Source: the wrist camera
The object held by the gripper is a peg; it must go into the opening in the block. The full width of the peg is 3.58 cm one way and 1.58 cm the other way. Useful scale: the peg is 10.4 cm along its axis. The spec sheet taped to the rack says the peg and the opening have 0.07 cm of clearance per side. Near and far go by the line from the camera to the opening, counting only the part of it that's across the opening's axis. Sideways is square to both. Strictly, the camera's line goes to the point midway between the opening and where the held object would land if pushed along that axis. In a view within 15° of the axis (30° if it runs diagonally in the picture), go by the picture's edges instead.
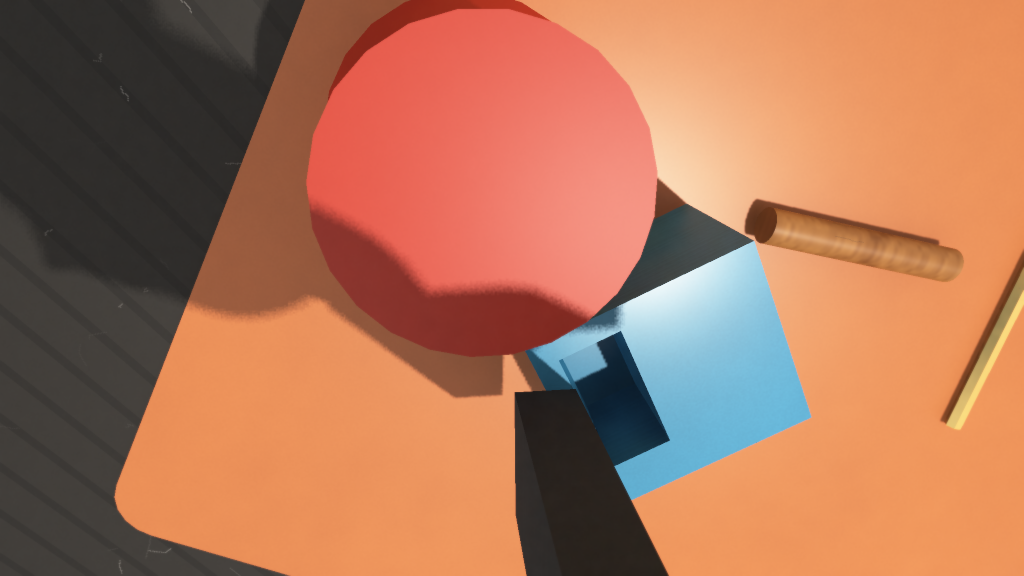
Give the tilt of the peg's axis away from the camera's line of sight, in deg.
31.6 degrees
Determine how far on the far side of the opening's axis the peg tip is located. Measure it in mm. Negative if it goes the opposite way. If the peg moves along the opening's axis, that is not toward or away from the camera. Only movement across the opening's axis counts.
6
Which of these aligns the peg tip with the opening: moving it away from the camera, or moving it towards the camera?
Towards
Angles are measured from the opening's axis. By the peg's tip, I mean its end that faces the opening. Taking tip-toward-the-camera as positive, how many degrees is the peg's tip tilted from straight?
-5.5 degrees
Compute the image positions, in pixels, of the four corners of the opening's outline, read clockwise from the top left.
[558, 360], [621, 330], [670, 440], [612, 467]
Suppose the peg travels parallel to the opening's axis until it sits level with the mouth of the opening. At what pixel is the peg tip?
[543, 448]
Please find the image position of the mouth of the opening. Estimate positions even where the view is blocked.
[616, 402]
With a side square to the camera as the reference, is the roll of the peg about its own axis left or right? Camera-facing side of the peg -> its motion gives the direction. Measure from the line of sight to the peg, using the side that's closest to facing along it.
Right
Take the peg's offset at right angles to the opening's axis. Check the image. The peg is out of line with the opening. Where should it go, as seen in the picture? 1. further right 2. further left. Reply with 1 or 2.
1
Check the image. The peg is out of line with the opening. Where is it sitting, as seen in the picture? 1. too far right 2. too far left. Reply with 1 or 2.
2
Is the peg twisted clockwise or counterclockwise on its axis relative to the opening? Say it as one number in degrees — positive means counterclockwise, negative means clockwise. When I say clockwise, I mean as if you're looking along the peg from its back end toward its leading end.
-25.5
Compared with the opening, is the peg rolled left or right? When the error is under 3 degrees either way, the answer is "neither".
Right
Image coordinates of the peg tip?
[544, 453]
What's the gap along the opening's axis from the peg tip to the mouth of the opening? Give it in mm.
2 mm
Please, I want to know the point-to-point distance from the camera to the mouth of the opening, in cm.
16.1 cm
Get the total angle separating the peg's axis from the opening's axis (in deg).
5.7 degrees
